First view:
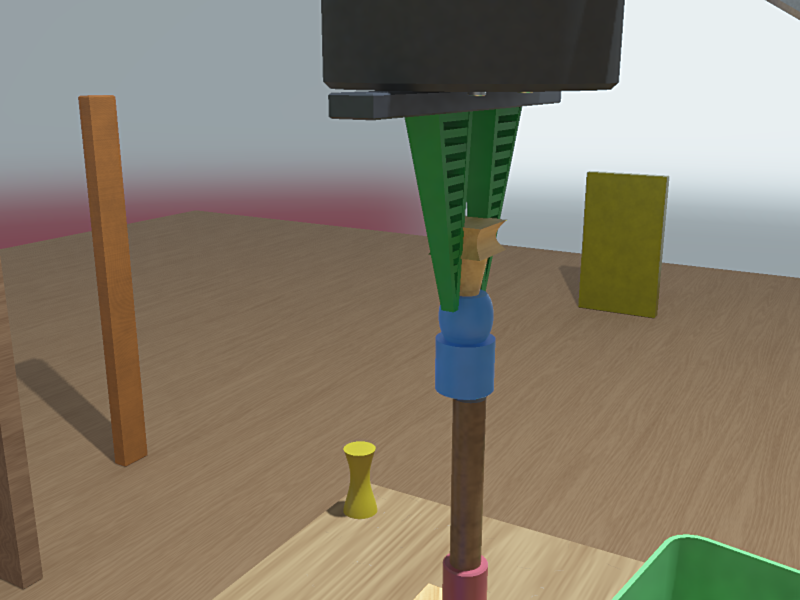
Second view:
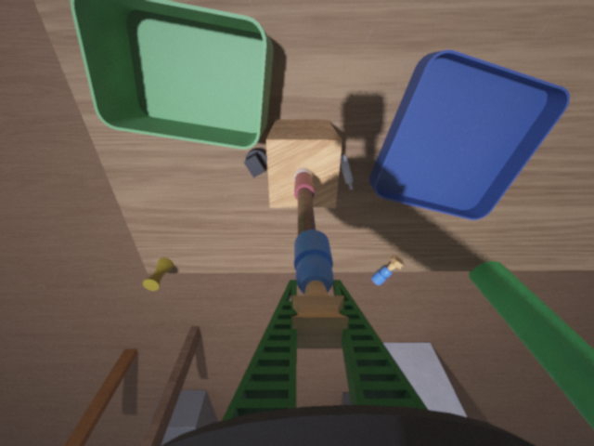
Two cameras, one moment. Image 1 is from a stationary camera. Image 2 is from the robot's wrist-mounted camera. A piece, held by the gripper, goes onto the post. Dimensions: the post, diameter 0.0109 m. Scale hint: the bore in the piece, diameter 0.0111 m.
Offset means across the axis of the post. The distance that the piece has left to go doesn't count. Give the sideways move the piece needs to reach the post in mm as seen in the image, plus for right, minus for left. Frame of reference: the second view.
-2 mm

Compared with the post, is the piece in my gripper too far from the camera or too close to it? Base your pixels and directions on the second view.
It's too far from the camera.

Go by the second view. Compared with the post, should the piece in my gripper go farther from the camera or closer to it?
It should go closer to the camera.

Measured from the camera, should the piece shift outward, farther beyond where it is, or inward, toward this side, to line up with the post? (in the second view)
Inward
